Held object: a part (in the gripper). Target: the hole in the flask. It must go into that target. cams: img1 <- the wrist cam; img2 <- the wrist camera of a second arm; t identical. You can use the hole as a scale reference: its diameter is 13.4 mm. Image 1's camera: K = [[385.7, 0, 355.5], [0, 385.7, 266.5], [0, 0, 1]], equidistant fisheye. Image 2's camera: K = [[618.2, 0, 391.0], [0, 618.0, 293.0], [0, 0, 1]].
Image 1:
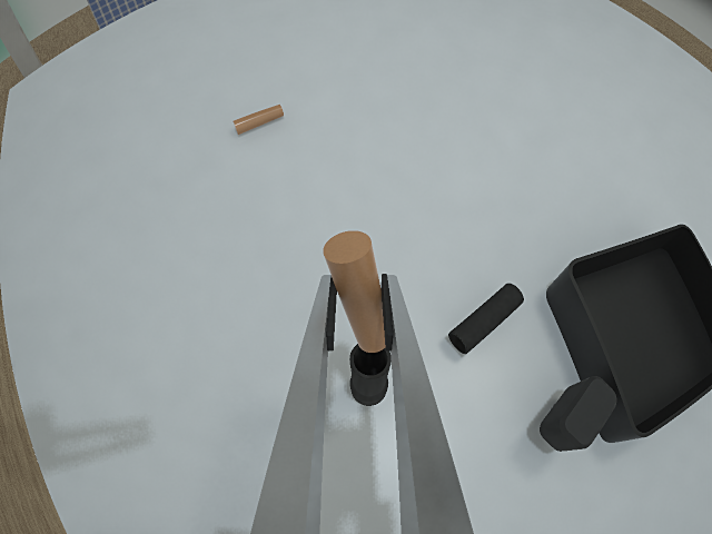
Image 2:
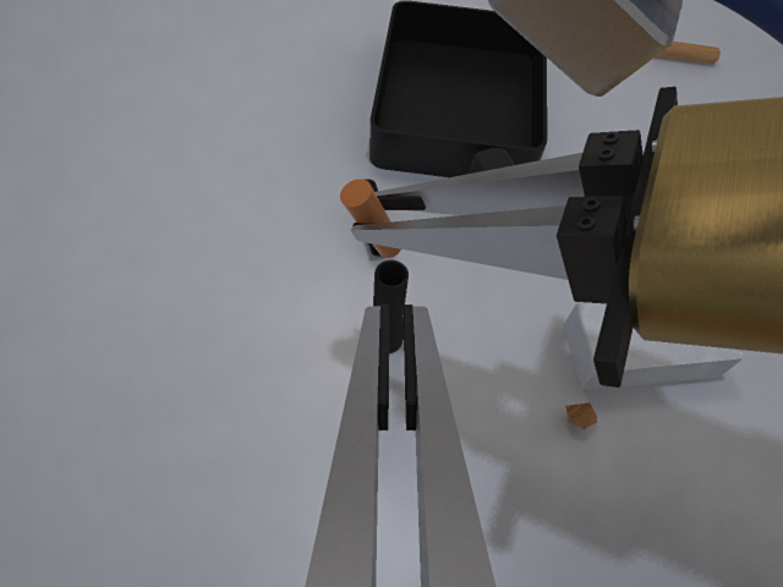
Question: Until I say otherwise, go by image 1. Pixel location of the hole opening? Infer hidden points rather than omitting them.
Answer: (370, 358)
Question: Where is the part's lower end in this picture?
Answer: (373, 339)
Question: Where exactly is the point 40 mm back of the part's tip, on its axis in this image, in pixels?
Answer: (348, 252)
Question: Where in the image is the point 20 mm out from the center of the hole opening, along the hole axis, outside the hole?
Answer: (371, 344)
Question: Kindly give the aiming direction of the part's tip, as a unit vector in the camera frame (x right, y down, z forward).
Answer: [0.20, 0.72, 0.67]
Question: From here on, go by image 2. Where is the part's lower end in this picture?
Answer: (390, 247)
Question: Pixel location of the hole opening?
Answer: (391, 273)
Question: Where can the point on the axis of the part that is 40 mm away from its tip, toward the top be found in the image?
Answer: (357, 196)
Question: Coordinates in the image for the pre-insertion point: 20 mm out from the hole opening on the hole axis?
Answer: (393, 249)
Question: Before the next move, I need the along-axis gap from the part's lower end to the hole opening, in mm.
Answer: 20 mm
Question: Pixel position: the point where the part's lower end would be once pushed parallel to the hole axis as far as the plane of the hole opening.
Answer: (388, 271)
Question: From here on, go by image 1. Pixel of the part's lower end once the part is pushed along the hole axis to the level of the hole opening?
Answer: (372, 354)
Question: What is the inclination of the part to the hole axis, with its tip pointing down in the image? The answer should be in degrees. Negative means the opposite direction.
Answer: 19
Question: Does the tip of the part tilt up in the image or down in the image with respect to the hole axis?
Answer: Down
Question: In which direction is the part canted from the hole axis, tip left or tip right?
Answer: Right
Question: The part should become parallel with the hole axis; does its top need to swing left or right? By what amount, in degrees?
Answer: Right, 10 degrees
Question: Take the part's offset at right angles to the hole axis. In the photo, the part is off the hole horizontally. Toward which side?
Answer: The right side
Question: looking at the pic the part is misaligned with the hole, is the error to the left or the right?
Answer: to the right
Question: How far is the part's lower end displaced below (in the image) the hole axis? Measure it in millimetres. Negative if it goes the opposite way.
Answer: -2
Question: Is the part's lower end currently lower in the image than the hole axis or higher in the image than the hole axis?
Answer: Higher
